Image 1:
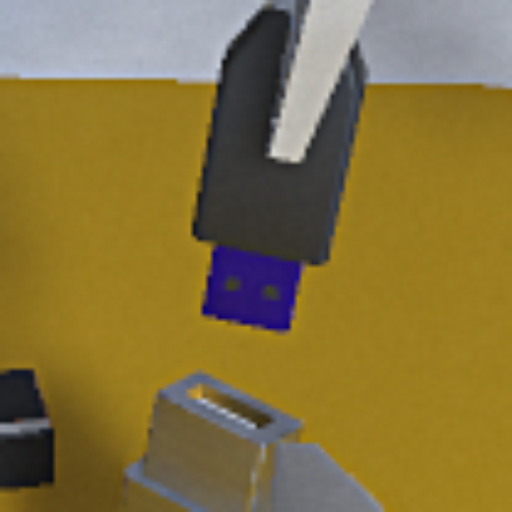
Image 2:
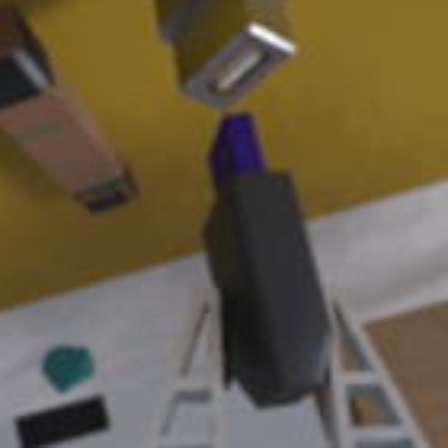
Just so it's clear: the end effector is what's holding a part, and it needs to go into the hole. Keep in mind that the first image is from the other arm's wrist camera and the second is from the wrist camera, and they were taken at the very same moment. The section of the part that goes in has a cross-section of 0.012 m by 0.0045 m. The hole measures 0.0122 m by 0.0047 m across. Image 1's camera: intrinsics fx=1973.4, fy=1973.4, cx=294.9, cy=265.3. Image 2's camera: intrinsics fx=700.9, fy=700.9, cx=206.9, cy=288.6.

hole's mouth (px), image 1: (230, 406)
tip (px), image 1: (246, 318)
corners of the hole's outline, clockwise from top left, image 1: (184, 393), (203, 383), (276, 419), (257, 430)
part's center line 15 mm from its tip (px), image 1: (265, 218)
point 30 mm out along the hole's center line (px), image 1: (274, 204)
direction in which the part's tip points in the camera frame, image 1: [-0.18, 0.88, 0.44]
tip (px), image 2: (227, 135)
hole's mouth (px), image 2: (236, 73)
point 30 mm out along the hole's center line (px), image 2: (268, 234)
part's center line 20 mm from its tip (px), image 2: (254, 249)
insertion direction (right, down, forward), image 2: [-0.14, -0.91, 0.38]
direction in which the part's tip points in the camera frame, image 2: [-0.19, -0.92, 0.35]
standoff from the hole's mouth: 11.9 mm
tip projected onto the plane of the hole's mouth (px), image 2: (216, 75)
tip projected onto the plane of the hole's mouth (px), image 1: (229, 394)
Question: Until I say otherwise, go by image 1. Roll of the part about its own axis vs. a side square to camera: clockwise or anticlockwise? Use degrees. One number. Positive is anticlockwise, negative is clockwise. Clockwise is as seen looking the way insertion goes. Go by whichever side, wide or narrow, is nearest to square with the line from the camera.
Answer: -2
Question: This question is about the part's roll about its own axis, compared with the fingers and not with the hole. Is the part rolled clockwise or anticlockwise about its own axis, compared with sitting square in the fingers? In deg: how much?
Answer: 13° clockwise
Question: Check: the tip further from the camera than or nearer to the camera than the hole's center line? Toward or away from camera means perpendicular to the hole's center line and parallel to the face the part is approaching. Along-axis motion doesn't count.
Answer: further
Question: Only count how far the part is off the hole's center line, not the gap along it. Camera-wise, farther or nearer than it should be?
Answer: Farther
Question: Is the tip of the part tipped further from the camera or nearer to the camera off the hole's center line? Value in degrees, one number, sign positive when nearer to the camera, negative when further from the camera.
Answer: -3
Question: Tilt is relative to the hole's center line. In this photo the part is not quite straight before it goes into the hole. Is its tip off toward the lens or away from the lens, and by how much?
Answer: Away from the lens, 3°
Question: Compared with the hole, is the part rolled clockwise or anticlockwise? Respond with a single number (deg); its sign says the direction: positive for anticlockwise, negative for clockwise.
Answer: 27
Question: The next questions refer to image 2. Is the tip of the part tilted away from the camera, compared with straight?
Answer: No
